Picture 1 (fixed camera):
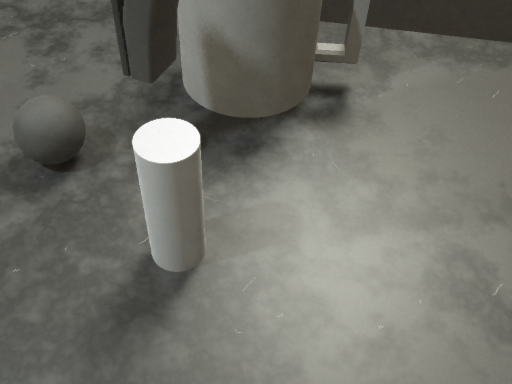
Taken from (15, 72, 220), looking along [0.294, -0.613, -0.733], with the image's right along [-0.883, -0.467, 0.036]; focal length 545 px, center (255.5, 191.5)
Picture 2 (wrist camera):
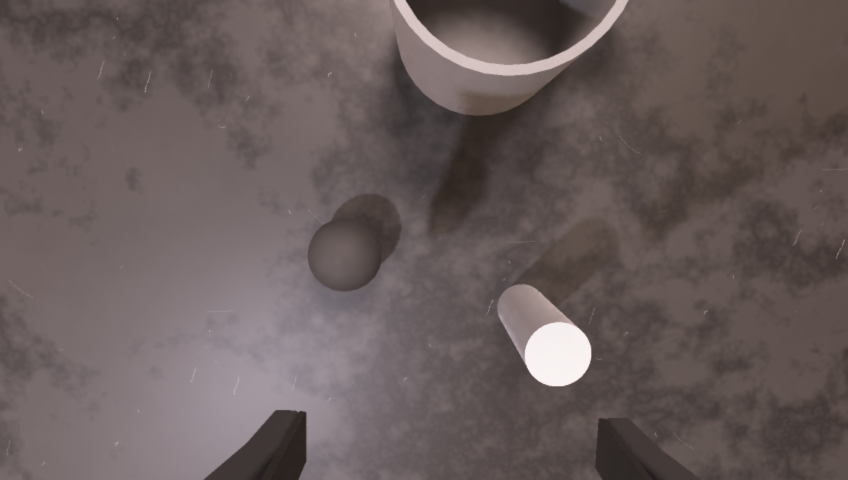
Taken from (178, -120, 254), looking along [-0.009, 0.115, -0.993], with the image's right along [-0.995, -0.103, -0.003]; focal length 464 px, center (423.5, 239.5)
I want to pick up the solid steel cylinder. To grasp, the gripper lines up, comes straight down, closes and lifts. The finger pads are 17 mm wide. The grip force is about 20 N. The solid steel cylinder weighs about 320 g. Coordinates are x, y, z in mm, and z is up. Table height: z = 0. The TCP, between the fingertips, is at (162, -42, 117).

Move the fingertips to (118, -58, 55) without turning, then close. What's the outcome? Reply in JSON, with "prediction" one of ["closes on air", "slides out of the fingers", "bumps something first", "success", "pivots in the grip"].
{"prediction": "success"}

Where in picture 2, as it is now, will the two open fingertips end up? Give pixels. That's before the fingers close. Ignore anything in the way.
(443, 338) and (648, 343)

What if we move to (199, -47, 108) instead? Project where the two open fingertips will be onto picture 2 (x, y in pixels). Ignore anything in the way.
(202, 398) and (477, 404)
